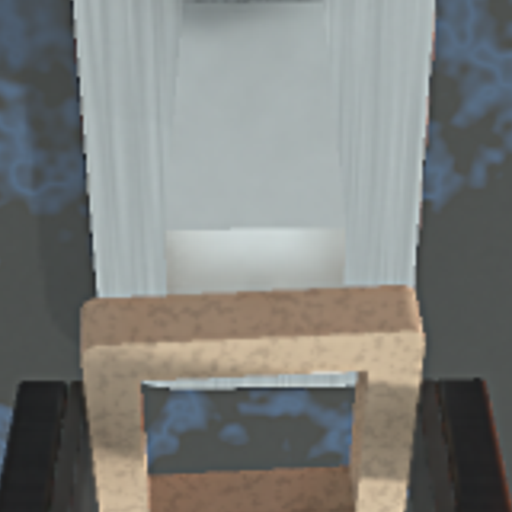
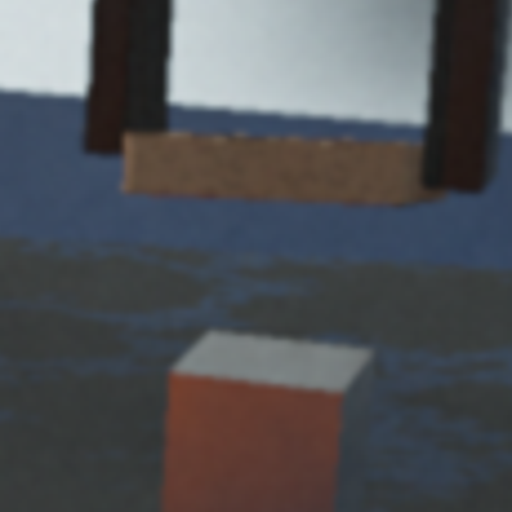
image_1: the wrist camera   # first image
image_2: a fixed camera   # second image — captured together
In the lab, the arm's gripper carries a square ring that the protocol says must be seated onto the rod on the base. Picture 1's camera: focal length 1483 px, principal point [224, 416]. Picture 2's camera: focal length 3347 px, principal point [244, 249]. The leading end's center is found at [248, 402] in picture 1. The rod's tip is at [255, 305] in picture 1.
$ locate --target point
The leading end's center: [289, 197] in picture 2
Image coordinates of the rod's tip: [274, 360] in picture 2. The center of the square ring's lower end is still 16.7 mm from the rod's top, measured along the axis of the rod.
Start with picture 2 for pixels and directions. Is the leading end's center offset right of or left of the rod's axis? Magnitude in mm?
0.4 mm right
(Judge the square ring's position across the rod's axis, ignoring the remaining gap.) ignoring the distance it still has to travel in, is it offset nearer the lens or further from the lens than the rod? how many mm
nearer the lens, 1.3 mm
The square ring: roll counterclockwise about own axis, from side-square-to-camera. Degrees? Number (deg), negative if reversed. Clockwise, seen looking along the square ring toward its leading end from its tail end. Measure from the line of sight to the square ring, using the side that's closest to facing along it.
-11.4
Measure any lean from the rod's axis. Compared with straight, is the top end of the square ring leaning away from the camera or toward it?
Away
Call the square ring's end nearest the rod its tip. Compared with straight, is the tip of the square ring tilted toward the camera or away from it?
The tip is tilted 10.2° toward the camera.
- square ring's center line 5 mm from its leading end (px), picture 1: [252, 446]
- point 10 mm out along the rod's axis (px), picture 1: [256, 367]
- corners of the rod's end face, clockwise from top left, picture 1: [164, 230], [346, 228], [340, 374], [171, 375]
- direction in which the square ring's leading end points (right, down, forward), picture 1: [-0.05, -0.74, 0.67]
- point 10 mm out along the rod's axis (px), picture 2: [281, 261]
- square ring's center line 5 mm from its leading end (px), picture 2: [291, 145]
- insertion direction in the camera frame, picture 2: [-0.06, 0.97, 0.22]
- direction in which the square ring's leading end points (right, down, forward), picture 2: [-0.04, 1.00, 0.05]
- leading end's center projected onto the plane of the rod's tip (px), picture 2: [278, 364]
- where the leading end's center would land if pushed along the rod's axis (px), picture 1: [248, 294]
